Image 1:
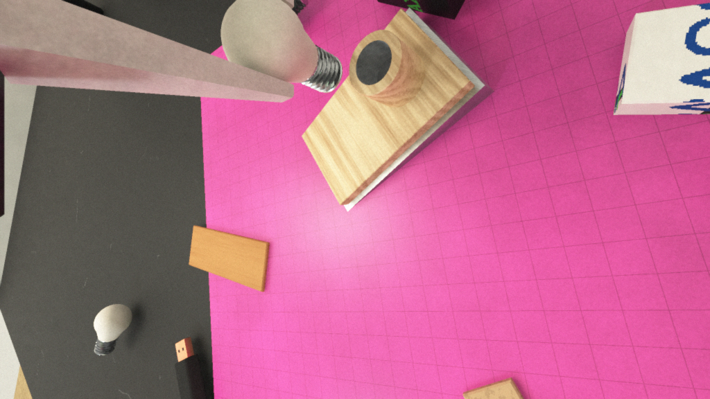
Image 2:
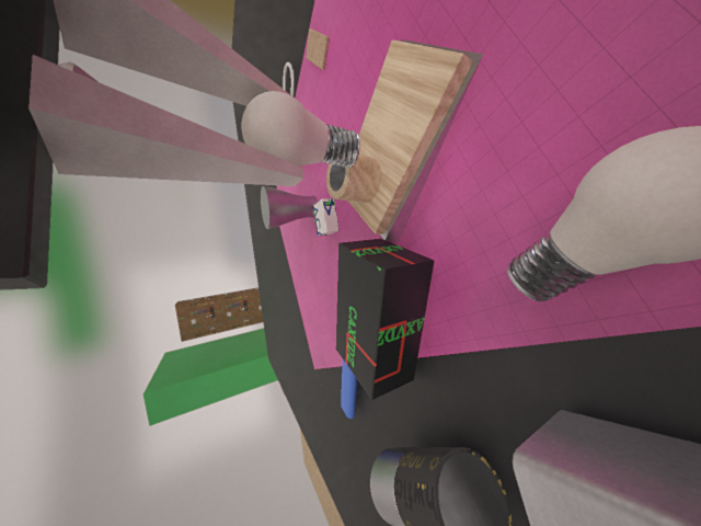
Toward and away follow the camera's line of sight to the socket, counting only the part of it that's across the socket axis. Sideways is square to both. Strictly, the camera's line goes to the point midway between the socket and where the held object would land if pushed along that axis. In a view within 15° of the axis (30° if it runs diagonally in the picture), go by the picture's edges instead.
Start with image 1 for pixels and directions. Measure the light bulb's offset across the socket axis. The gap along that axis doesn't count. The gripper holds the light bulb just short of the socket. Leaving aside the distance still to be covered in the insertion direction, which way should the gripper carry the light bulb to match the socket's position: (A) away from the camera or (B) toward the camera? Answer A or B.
B

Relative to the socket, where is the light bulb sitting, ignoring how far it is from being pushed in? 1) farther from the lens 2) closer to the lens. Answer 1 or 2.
1

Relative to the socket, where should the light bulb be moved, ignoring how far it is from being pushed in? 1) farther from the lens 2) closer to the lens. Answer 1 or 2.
2

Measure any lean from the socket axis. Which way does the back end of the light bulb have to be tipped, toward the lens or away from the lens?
Away from the lens

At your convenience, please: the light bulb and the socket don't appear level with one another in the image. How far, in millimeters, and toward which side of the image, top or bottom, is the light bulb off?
Toward the bottom, 10.8 mm
